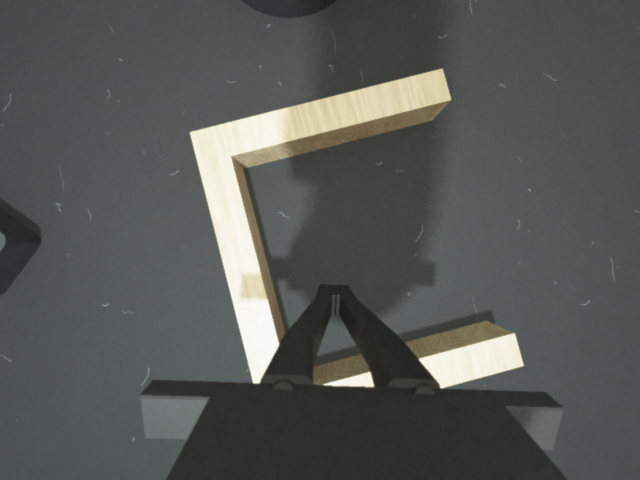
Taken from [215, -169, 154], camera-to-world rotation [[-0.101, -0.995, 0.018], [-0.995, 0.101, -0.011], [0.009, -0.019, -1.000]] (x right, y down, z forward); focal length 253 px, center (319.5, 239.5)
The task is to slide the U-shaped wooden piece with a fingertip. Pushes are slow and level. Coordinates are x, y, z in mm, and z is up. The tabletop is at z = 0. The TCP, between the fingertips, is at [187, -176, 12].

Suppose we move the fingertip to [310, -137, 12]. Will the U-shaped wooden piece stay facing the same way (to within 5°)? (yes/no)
yes

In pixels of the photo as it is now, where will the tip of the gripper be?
[244, 84]

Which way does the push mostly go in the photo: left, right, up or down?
up

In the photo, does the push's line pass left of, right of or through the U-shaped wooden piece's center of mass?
Through it
